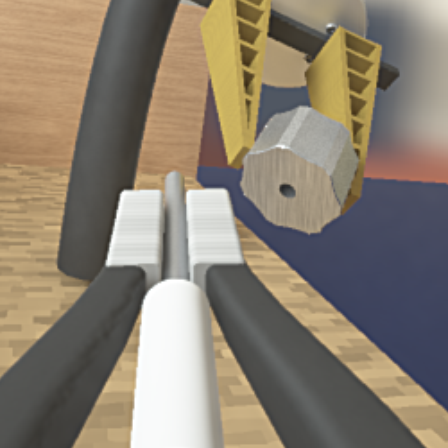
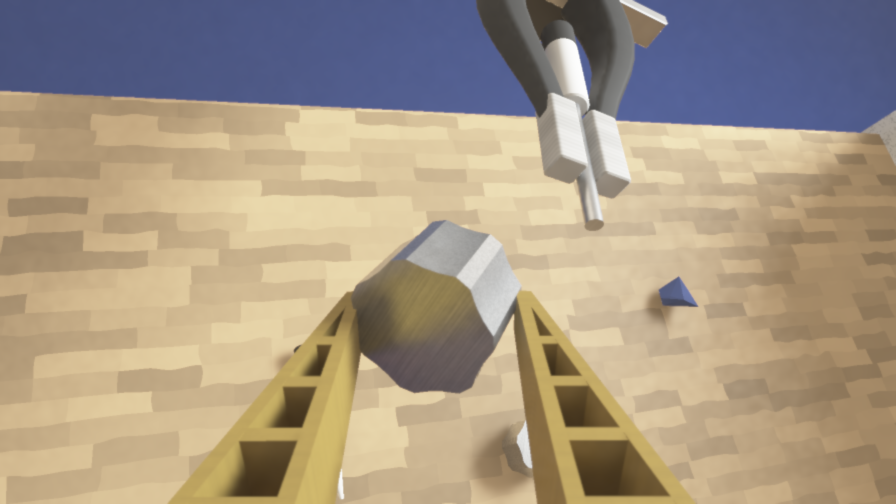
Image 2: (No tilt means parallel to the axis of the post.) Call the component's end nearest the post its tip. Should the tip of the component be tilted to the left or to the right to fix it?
The tip should be tilted to the left.
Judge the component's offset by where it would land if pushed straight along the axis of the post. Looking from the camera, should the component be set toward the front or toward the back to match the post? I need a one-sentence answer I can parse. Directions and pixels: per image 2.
It should be set toward the back.
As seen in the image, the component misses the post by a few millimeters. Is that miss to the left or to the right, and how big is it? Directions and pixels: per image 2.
To the left, 35.5 mm
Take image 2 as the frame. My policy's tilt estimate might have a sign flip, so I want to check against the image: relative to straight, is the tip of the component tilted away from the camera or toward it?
The tip is tilted away from the camera.
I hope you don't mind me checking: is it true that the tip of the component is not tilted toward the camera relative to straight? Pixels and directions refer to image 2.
Yes
